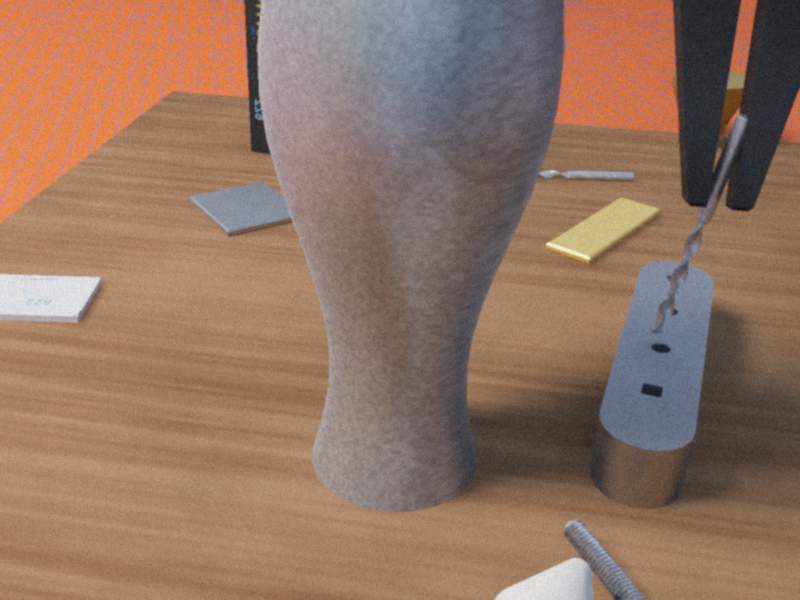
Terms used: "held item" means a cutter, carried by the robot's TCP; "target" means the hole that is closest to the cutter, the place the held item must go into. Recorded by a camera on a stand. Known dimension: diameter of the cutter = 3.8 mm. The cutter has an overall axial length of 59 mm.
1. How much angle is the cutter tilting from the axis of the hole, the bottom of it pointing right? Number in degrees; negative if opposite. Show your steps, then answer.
Bottom at (656,331)
50 mm back along its center line: (729,154)
If it were straight, that would be at (692,148)
The difference has a component of 37.7 px right
At about 4.49 px/mm, that's 37.7 / 4.49 = 8.4 mm
Its tail end leans asin(8.4 / 50) = 10° that way, so its bottom points left
Answer: -10
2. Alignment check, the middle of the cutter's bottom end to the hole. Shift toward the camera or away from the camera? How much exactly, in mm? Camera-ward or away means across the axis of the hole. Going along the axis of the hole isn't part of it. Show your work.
Bottom at (656,331), hole at (660,347)
Gap along the axis ≈ 2.2 mm
Pushed straight in, it lands at (654,338)
Its miss has a component of 7.4 px away from the camera
Scale that way ≈ 1.94 px/mm
Offset = 7.4 / 1.94 = 3.8 mm
Answer: 3.8 mm toward
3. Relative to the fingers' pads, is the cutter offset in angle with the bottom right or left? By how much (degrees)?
10 degrees left
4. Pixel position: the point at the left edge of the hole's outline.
(651,345)
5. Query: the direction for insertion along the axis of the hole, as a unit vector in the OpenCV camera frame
[-0.03, 0.87, 0.49]
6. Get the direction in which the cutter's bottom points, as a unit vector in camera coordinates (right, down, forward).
[-0.20, 0.85, 0.49]
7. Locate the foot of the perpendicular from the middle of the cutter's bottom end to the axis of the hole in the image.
(662,340)
